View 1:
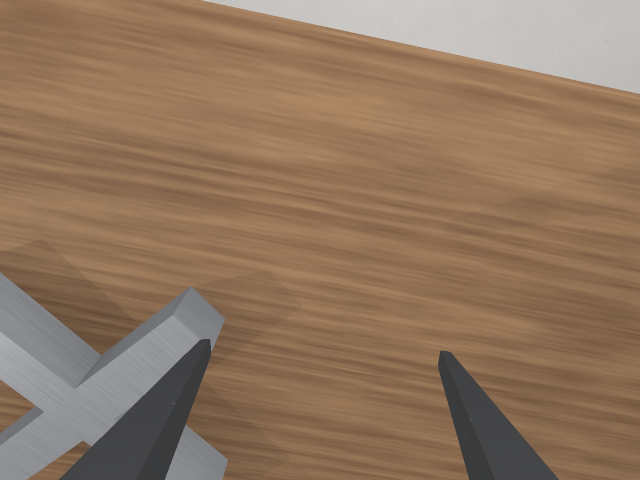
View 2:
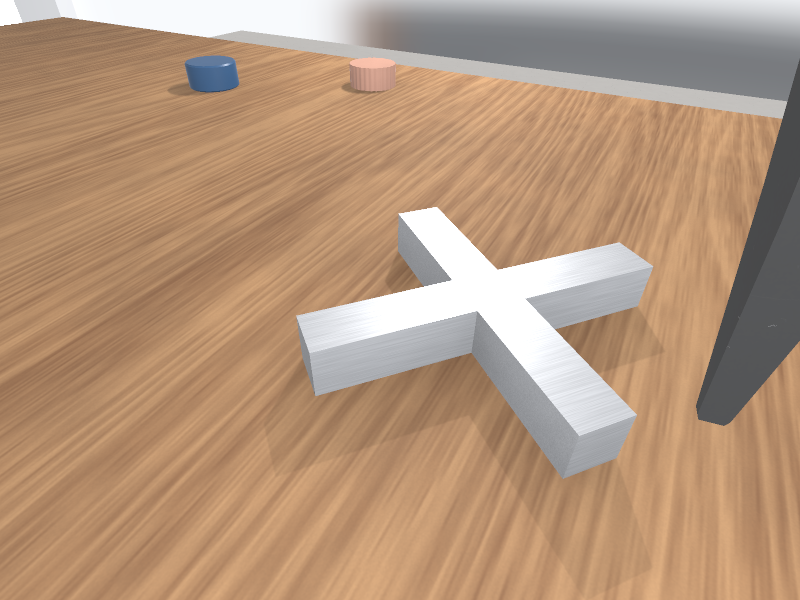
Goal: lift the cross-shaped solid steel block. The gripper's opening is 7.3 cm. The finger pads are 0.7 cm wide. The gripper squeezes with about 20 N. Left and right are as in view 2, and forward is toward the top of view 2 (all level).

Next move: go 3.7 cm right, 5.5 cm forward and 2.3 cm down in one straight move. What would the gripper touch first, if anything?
Nothing
